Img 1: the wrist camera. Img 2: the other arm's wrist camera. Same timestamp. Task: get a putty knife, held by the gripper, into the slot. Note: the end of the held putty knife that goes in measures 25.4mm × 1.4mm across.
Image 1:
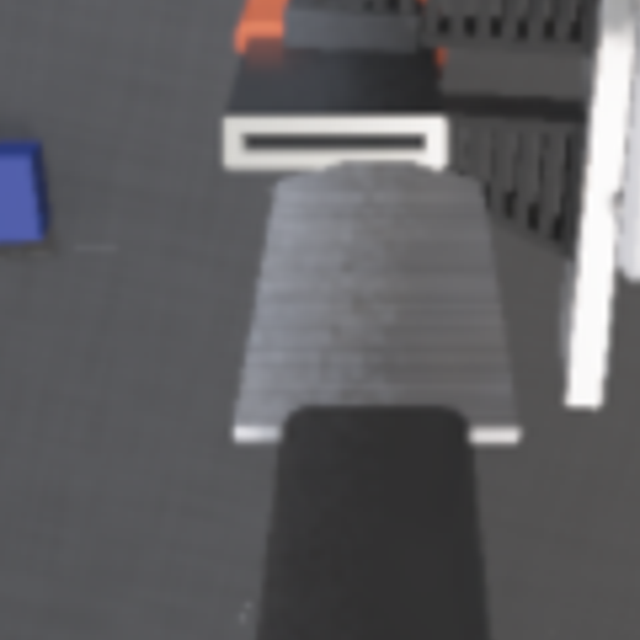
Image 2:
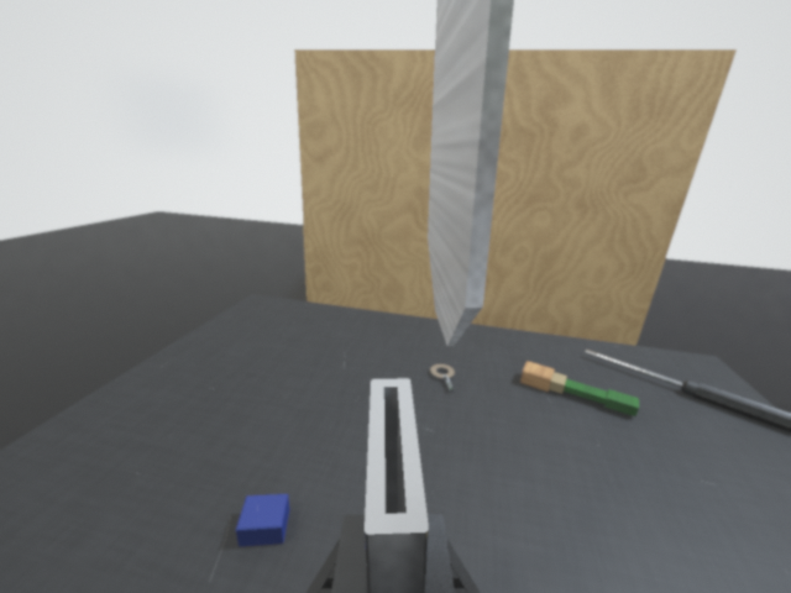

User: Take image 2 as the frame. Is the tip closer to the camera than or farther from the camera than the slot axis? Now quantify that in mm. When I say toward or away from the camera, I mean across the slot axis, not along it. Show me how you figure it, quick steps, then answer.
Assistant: Image 2: tip at (443, 326), slot at (392, 436)
Image 1: tip at (379, 163), slot at (334, 142)
Let g be the gap along the axis, d the offset away from image 2's camera, and s the offset to the right in image 2
s ≈ 6.6 mm
In image 2 it looks 12.5 mm out along the axis: 0.73 g + 0.68 d - 0.05 s = 12.5
In image 1 it looks 6.0 mm across the axis (right is positive): -1.0 d + 0.02 s = 6.0
Solving: g = 23.0 mm, d = -5.9 mm
Answer: Closer, 5.9 mm
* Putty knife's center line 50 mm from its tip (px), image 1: (377, 350)
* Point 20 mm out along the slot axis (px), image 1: (329, 196)
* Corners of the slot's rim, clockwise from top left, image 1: (241, 133), (427, 133), (426, 151), (241, 150)
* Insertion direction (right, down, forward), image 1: [0.01, -0.34, 0.94]
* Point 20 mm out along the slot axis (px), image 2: (392, 325)
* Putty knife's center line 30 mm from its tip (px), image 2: (461, 28)
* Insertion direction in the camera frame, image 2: [0.00, 0.93, 0.38]
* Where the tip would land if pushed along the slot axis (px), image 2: (435, 468)
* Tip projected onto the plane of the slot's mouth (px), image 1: (379, 103)

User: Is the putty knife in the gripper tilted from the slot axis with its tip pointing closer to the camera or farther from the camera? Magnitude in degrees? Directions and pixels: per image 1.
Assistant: 0°
